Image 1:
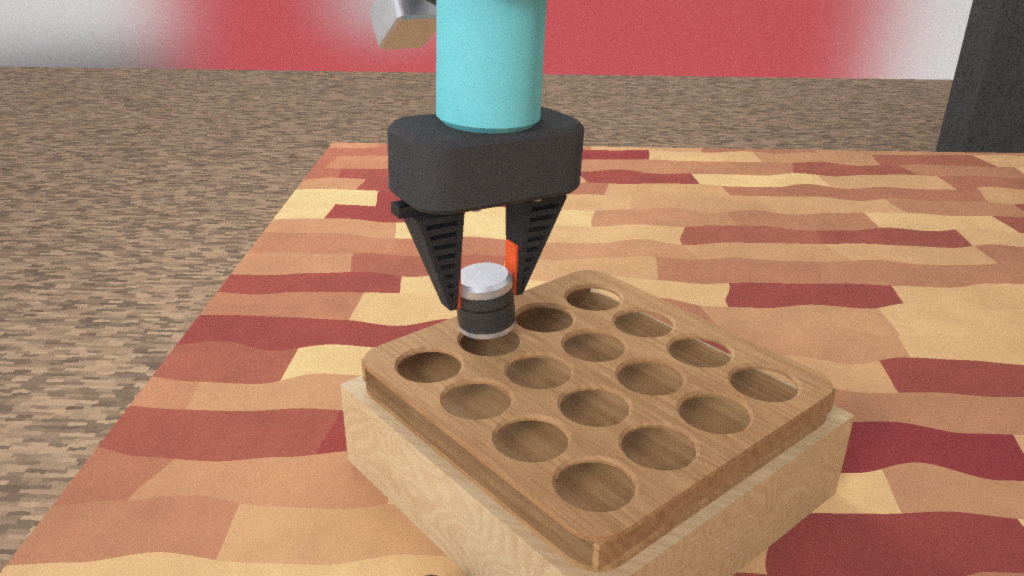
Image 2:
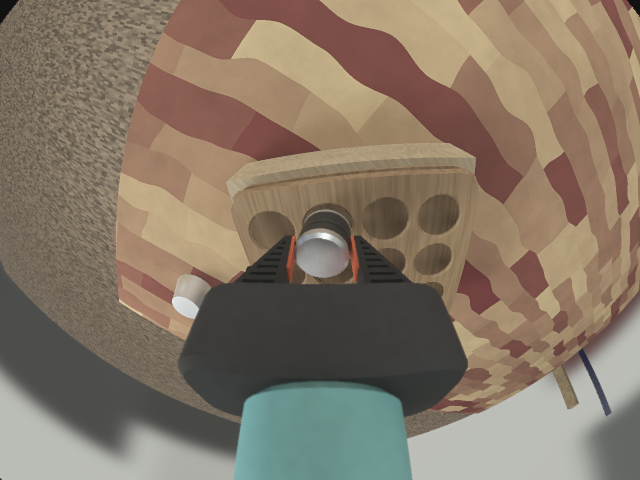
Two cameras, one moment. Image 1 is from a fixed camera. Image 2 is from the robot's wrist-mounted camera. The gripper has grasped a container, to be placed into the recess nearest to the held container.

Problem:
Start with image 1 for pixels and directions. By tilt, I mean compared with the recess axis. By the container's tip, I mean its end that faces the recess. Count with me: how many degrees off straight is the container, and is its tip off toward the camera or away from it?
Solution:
3 degrees, away from the camera.
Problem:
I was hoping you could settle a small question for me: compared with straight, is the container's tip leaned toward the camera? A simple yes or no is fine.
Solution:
No
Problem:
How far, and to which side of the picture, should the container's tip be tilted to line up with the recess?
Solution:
5° to the left
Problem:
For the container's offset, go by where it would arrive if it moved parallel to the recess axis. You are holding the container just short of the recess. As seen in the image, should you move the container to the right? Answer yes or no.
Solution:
Yes
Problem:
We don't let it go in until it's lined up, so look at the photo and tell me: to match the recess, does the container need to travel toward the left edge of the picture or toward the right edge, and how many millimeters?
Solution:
Toward the right edge, 1 mm
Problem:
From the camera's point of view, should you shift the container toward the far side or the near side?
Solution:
The near side
